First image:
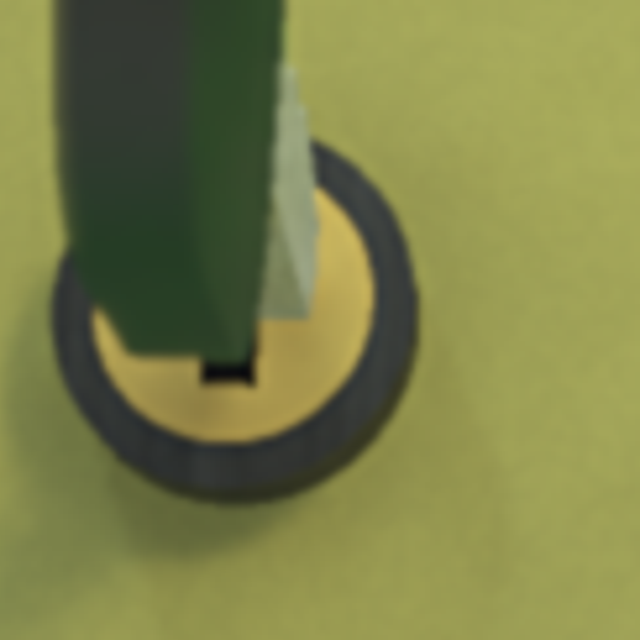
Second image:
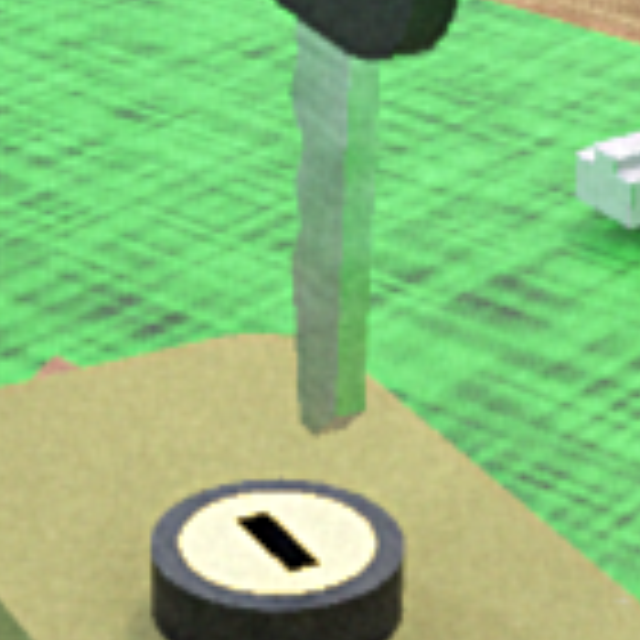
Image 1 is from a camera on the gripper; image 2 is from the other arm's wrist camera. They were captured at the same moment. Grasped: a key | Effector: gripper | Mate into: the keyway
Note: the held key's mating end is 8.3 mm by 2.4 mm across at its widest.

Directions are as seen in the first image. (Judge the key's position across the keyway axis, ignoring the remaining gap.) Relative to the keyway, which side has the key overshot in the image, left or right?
Right
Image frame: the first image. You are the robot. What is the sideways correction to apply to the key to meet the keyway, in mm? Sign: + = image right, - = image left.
-3.8 mm
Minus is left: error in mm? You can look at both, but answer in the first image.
3.8 mm
